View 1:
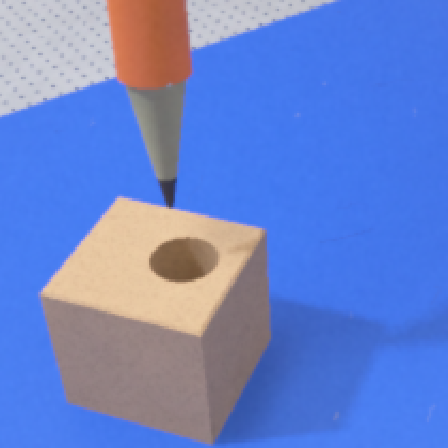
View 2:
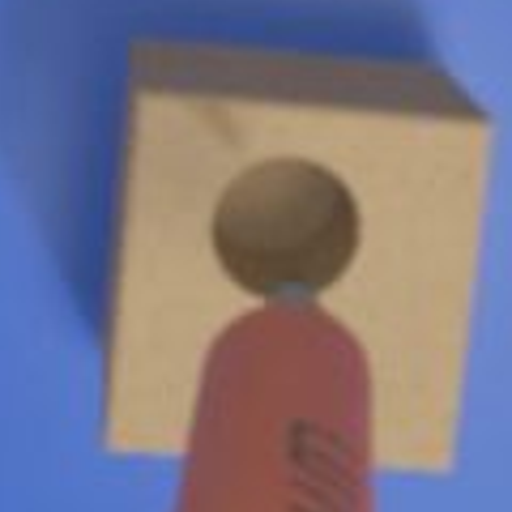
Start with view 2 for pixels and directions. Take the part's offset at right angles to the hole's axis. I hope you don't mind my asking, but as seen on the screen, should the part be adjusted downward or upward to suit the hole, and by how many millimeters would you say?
Upward, 2.1 mm
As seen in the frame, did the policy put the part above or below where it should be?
Below
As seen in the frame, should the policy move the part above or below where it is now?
Above
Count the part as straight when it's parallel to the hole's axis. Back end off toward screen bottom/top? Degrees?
Toward screen bottom, 2°
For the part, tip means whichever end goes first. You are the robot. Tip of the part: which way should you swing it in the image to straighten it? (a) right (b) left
b
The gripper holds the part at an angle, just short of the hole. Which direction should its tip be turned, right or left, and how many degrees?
Left, 6 degrees
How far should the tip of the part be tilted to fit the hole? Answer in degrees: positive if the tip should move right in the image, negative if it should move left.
-6°
